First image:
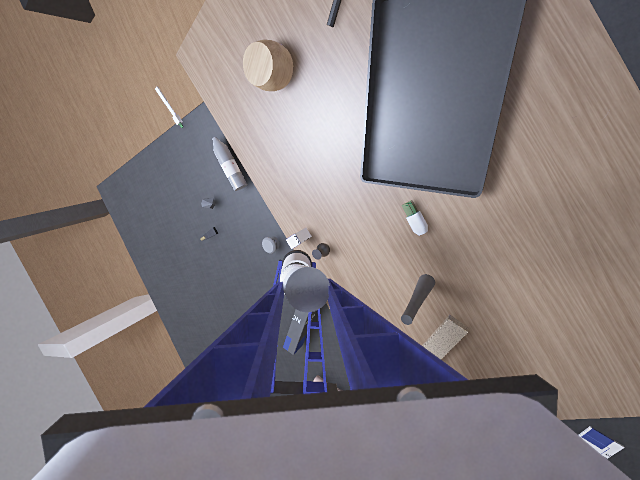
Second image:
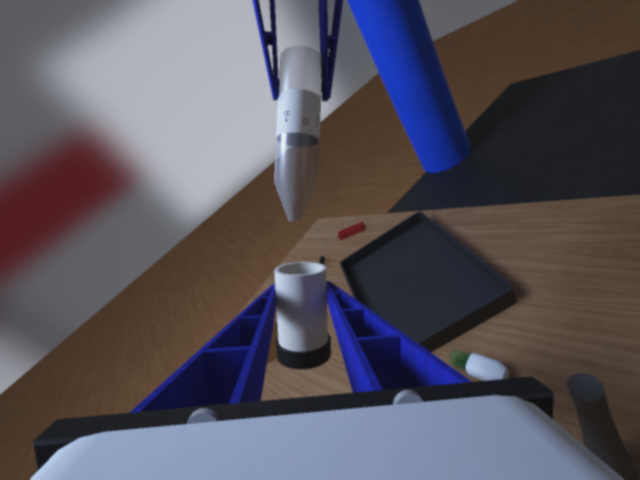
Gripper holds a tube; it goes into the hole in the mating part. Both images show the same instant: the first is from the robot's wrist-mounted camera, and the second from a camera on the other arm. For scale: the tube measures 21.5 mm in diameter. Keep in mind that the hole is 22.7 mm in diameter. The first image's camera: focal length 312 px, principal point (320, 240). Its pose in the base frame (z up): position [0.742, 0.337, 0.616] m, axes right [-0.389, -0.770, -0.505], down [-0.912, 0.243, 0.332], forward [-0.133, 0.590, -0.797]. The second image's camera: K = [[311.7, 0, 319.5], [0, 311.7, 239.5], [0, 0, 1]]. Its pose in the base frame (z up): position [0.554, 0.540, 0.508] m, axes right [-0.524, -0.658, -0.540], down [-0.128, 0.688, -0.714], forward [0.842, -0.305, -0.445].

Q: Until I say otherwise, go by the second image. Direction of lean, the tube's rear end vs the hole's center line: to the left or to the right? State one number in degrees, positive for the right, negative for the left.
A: 5.2
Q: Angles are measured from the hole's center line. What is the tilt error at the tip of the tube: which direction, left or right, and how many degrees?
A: Left, 5.2°
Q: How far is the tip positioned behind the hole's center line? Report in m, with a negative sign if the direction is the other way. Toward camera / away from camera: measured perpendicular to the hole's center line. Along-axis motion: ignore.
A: 0.0036
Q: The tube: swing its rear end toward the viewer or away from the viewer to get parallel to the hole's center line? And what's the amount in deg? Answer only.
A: toward, 10.3°
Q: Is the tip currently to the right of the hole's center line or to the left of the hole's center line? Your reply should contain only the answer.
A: left
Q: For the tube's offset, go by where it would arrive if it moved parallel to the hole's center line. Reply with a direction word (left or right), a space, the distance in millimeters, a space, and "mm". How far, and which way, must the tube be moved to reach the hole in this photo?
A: right 2.1 mm
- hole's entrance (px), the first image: (296, 275)
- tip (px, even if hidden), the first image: (293, 278)
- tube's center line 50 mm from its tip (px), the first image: (300, 283)
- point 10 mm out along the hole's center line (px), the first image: (296, 278)
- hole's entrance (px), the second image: (300, 268)
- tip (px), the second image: (294, 221)
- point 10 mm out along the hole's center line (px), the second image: (299, 248)
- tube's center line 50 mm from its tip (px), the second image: (298, 122)
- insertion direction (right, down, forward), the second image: [0.03, 0.98, 0.17]
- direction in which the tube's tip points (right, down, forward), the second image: [-0.05, 1.00, -0.01]
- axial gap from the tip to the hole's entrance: 0.0233 m
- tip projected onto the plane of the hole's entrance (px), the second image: (296, 266)
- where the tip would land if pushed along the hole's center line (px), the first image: (294, 271)
